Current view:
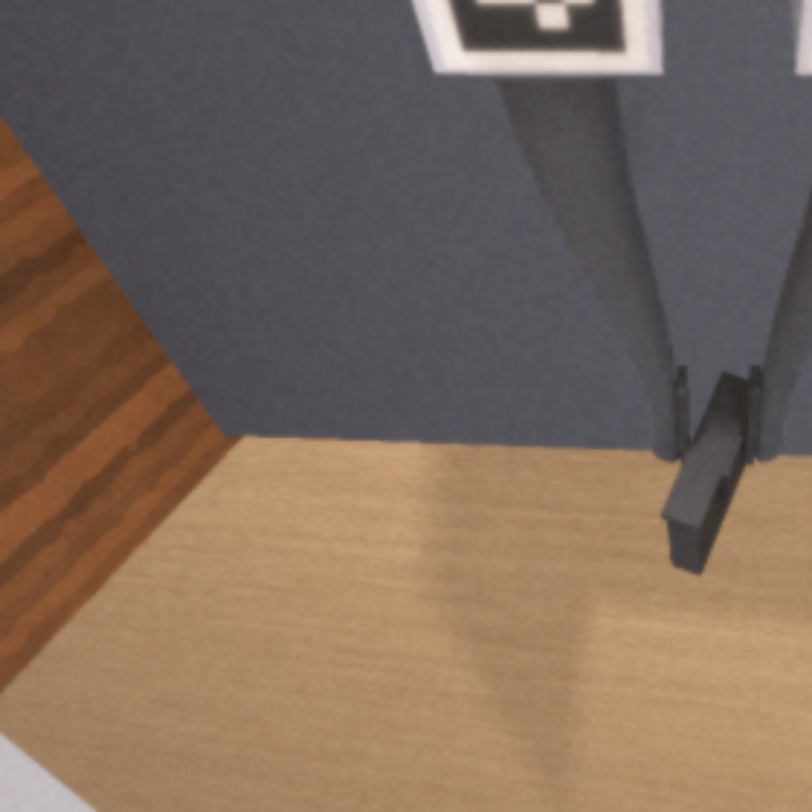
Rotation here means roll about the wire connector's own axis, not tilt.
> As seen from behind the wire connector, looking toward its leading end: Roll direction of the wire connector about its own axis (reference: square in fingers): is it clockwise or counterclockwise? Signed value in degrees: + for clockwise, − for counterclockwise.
+20.9
